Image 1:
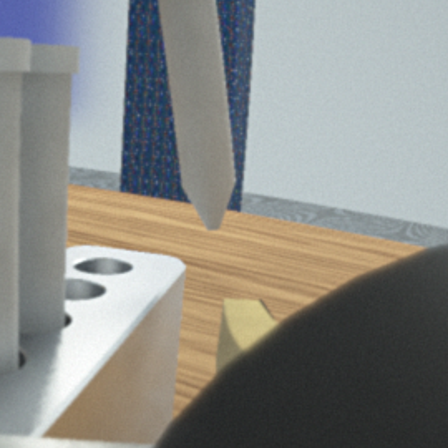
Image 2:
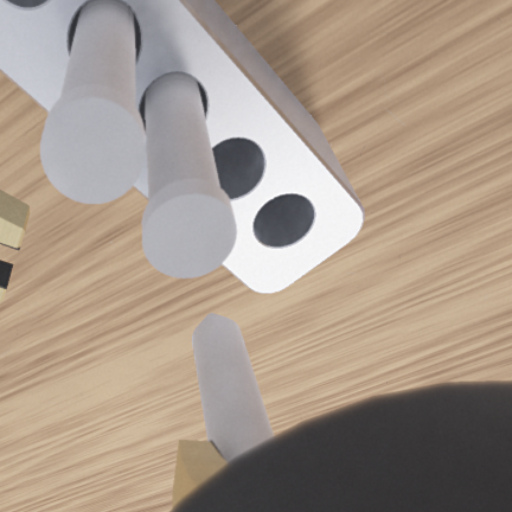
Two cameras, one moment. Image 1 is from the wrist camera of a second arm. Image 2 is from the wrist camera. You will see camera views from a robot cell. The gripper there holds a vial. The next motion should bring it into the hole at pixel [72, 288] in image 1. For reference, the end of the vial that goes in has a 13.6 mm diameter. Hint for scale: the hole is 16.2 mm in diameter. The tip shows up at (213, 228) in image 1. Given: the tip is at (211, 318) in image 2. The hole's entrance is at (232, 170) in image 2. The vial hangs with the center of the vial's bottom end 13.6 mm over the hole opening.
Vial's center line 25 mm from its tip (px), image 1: (203, 134)
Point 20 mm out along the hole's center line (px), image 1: (74, 208)
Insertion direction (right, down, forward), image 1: [-0.05, 0.96, 0.28]
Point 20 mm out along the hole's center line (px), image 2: (242, 210)
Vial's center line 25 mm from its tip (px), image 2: (222, 362)
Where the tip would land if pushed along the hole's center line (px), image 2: (207, 290)
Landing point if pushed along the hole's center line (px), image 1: (208, 278)
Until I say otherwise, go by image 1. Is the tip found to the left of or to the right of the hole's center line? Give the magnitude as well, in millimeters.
34.4 mm right
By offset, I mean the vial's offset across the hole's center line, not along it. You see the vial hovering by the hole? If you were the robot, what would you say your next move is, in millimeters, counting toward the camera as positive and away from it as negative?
+15.4 mm
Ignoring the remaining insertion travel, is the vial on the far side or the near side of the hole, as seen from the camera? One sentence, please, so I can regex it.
It is on the far side.
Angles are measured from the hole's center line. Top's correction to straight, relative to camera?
6° away from the camera.
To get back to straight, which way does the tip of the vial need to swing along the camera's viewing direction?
Toward the camera
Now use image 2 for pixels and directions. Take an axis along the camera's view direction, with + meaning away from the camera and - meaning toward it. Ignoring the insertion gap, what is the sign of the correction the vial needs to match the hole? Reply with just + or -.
-
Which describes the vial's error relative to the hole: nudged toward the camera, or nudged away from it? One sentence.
It's nudged away from the camera.
